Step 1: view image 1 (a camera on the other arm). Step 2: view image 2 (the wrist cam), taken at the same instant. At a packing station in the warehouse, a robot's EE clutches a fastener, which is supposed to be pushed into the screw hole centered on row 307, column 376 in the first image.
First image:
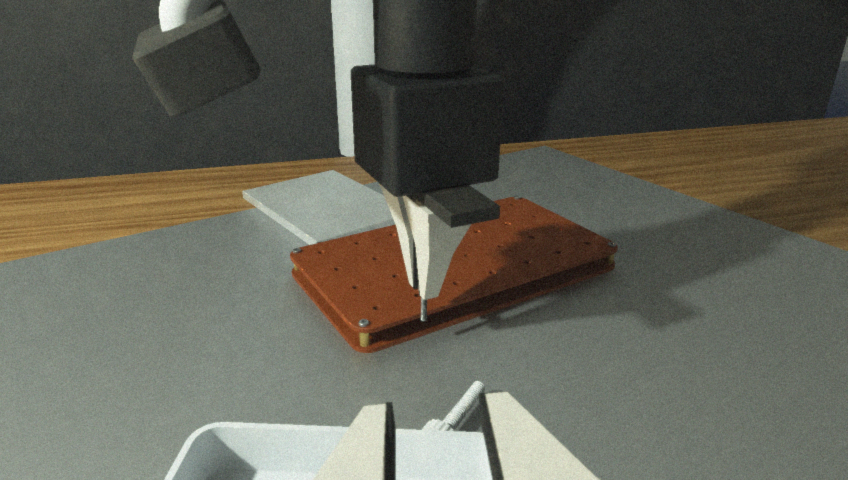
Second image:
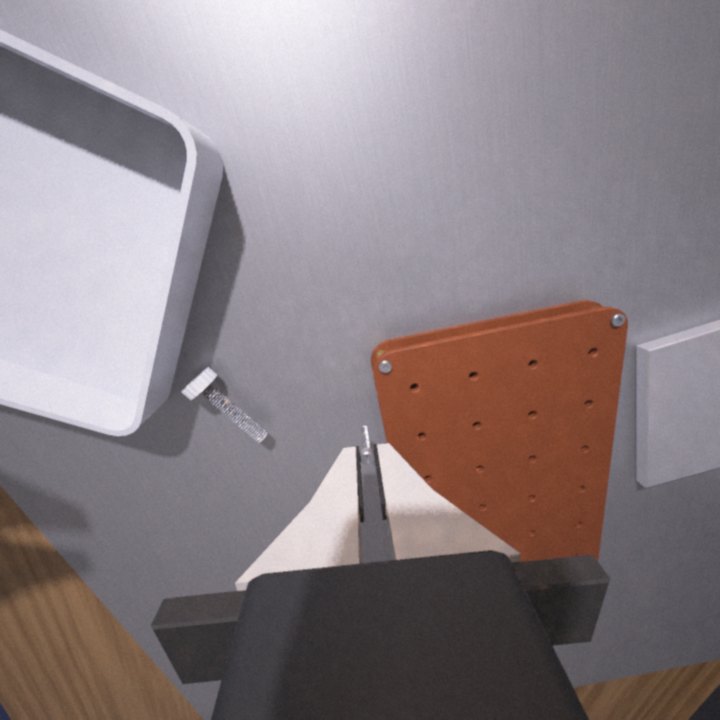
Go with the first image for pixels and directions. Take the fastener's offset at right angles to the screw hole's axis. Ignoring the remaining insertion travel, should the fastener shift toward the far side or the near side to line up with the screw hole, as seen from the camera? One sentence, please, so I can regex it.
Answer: It should shift toward the far side.
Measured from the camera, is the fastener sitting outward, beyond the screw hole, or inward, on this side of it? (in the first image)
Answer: Inward
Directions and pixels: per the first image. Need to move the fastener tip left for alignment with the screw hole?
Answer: Yes
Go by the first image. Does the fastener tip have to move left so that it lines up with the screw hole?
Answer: Yes
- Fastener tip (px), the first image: (424, 319)
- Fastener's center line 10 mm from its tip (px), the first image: (424, 302)
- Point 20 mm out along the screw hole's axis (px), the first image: (375, 273)
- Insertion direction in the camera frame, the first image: [0.00, 0.90, 0.43]
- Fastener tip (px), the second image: (364, 428)
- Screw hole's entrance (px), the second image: (414, 387)
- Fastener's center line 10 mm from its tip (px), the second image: (365, 442)
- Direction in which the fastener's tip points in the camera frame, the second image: [-0.04, -0.38, 0.92]
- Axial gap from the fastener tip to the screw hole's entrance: 1.4 mm
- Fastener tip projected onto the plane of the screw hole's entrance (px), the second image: (364, 426)
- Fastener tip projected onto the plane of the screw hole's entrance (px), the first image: (424, 322)
